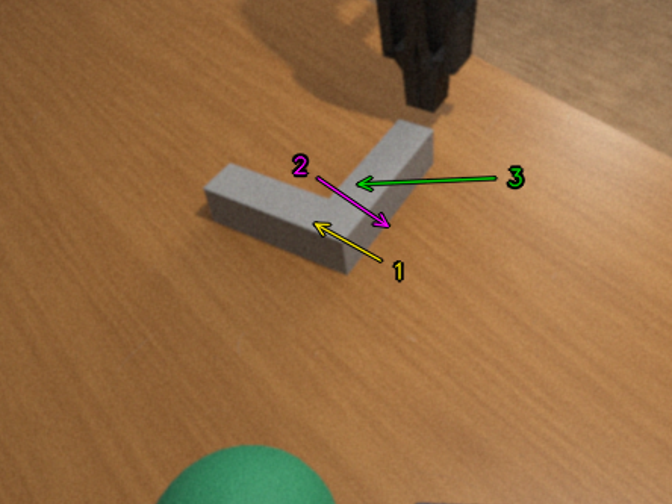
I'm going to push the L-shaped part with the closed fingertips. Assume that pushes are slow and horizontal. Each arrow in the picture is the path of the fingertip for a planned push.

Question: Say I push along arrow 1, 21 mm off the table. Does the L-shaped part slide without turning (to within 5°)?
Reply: No
